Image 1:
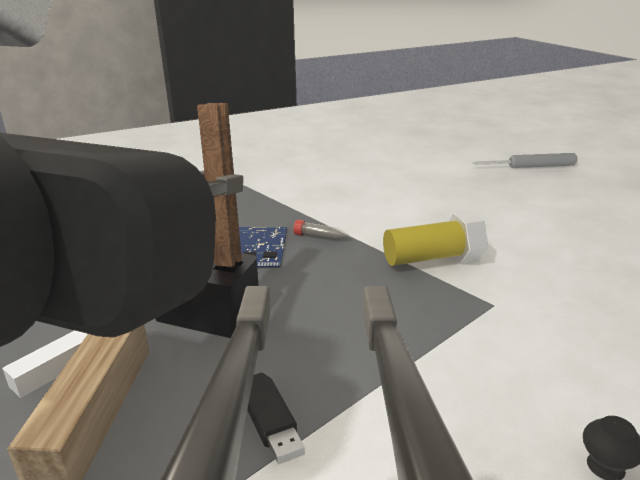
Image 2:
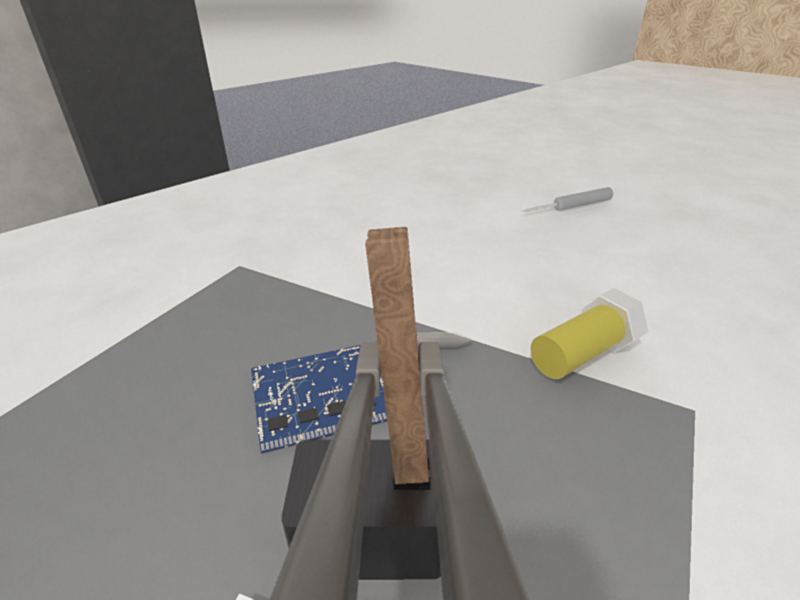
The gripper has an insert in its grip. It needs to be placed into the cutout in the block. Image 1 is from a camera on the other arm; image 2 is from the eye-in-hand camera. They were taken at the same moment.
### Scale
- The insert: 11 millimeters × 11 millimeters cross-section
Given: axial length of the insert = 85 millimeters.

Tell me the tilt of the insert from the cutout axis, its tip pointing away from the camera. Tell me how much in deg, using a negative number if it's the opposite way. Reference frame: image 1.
-10

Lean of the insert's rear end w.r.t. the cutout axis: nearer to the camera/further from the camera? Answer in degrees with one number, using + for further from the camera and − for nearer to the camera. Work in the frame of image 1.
+10

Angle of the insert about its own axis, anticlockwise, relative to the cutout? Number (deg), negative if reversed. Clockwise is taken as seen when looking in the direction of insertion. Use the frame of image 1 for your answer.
0

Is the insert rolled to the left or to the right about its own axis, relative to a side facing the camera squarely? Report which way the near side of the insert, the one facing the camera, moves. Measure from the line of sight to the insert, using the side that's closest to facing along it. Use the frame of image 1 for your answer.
left

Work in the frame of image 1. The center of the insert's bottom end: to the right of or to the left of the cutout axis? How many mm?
left, 0.1 mm
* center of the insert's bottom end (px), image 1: [228, 263]
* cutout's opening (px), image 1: [228, 265]
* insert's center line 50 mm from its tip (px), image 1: [219, 172]
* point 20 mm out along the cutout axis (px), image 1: [225, 232]
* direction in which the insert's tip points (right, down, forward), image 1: [0.04, 0.95, 0.30]
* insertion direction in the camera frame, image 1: [0.01, 0.88, 0.47]
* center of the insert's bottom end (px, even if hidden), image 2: [411, 471]
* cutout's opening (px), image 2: [411, 473]
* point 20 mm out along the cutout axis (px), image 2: [412, 434]
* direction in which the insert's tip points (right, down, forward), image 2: [0.09, 0.90, 0.43]
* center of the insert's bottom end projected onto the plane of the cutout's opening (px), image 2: [411, 474]
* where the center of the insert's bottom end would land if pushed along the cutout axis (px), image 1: [228, 265]

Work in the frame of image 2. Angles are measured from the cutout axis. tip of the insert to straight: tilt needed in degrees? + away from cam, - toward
+9°

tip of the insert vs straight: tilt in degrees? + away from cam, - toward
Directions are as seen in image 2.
-9°

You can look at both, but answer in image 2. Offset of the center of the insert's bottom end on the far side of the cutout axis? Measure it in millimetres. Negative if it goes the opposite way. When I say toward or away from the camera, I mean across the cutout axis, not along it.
-0.2

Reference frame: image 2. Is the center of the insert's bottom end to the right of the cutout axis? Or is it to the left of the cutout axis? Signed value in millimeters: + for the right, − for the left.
0.0

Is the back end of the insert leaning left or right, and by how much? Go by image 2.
Left, 5°

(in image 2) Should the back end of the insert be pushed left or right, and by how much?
Right, 5°
